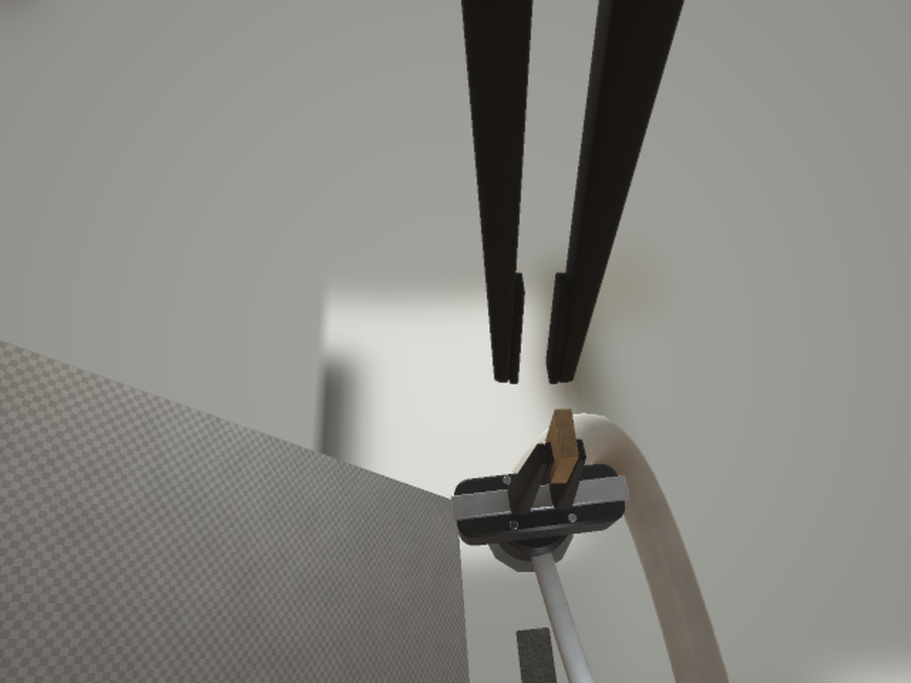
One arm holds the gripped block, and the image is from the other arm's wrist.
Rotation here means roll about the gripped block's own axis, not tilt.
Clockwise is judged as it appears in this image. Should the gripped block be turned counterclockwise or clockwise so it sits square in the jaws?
Counterclockwise
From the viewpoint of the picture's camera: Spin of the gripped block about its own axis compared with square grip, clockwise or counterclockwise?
Clockwise
